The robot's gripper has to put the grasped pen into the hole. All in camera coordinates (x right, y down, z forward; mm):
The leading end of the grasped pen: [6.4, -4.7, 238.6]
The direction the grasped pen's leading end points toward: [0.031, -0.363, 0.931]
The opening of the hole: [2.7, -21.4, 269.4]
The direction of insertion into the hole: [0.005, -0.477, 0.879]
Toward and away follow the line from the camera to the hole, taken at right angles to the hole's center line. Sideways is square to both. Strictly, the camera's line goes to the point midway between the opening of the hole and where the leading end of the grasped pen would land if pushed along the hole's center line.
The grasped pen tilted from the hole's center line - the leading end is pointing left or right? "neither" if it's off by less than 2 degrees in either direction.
neither

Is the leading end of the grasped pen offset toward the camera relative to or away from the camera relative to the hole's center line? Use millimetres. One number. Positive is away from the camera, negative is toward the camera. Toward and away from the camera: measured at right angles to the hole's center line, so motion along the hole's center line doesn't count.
0.2

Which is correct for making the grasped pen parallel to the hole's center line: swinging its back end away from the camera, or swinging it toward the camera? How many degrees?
away, 7.2 degrees

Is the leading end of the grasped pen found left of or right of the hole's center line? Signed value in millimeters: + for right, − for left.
3.9
